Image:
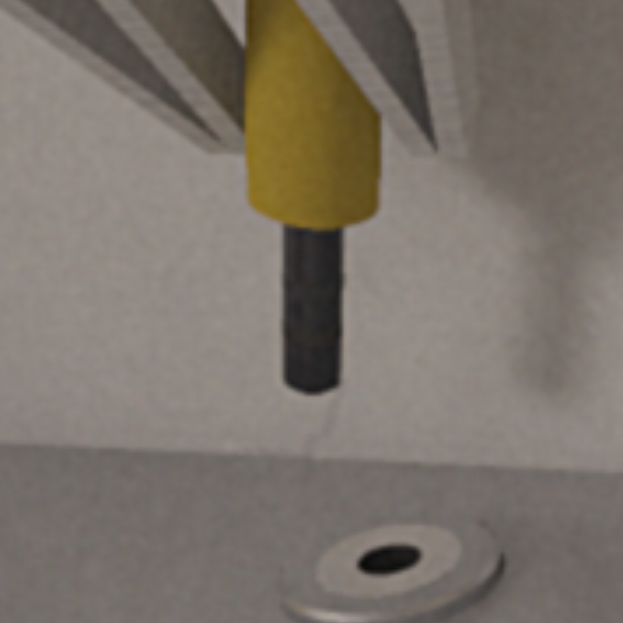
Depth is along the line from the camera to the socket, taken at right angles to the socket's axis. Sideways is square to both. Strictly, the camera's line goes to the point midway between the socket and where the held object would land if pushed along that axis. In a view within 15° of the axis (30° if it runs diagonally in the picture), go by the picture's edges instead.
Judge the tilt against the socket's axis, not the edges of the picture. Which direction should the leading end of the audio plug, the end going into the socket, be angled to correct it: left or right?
right

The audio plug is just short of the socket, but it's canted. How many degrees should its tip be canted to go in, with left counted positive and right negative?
-11°

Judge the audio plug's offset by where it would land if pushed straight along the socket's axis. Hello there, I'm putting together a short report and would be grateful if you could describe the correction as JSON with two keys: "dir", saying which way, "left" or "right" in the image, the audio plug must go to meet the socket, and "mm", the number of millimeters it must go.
{"dir": "right", "mm": 2.0}

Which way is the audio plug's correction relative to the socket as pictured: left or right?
Right

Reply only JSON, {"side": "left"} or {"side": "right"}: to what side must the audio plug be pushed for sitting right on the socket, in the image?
{"side": "right"}

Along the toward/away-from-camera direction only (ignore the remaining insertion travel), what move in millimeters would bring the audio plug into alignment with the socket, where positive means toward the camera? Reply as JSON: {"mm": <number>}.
{"mm": 5.8}

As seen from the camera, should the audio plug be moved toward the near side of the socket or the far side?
near

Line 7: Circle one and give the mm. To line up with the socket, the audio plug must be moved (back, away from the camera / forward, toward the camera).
Forward, toward the camera, 5.8 mm

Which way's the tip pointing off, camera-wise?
Away from the camera.
